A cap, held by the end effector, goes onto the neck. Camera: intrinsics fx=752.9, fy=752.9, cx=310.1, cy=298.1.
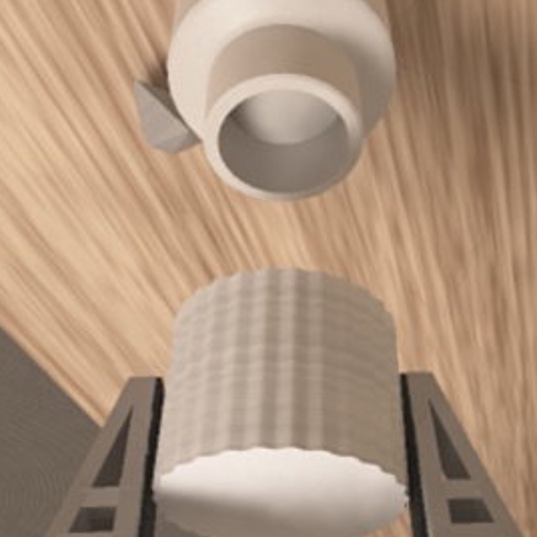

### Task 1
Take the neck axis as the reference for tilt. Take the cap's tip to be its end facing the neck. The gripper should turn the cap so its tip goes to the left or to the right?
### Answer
So the tip goes to the left.
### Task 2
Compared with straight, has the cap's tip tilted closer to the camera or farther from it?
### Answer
Closer to the camera.
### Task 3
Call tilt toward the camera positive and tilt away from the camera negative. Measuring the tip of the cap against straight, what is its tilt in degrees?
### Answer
+2°
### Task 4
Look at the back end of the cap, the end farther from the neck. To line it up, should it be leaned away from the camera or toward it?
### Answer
Toward it
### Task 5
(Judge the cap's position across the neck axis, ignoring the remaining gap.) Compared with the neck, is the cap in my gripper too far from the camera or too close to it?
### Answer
It's too far from the camera.
